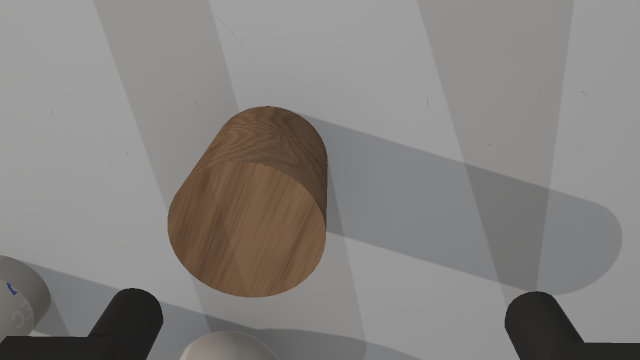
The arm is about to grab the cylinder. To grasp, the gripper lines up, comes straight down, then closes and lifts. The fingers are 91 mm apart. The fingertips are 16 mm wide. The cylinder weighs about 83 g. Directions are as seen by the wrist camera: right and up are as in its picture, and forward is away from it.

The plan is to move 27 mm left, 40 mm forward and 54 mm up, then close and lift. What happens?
It slips out as the fingers close.

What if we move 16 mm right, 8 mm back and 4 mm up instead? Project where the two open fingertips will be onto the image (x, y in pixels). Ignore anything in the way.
(217, 305) and (586, 309)

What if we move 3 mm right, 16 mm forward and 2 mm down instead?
(189, 302) and (492, 305)

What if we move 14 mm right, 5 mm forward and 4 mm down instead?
(218, 320) and (548, 323)

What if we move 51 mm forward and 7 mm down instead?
(209, 291) and (449, 293)

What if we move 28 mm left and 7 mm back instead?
(41, 319) and (402, 323)
